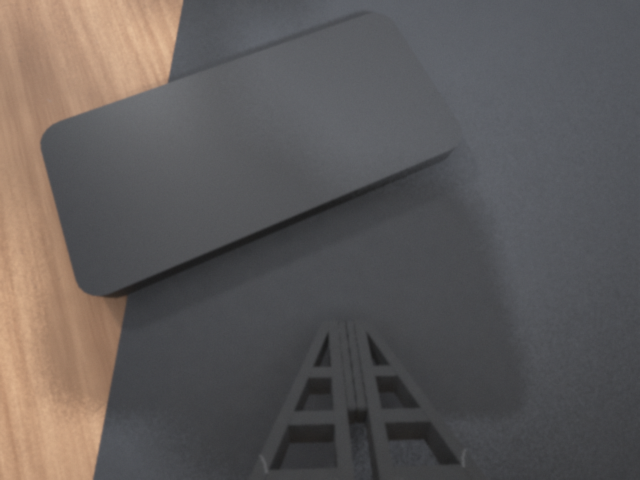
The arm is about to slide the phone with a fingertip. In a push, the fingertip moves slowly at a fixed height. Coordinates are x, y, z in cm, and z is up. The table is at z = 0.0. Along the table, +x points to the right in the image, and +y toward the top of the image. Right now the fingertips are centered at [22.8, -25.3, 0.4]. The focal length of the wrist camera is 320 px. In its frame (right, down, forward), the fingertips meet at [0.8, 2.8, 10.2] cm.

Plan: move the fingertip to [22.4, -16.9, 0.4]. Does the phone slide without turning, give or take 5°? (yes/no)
no

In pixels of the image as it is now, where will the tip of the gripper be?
[331, 101]

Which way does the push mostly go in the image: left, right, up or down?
up

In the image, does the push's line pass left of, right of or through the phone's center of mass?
Right of it

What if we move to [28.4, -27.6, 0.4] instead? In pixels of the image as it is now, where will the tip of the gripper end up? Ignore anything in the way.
[530, 406]

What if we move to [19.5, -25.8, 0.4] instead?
[241, 344]

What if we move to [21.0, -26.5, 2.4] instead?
[279, 380]

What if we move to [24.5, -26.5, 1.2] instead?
[406, 370]
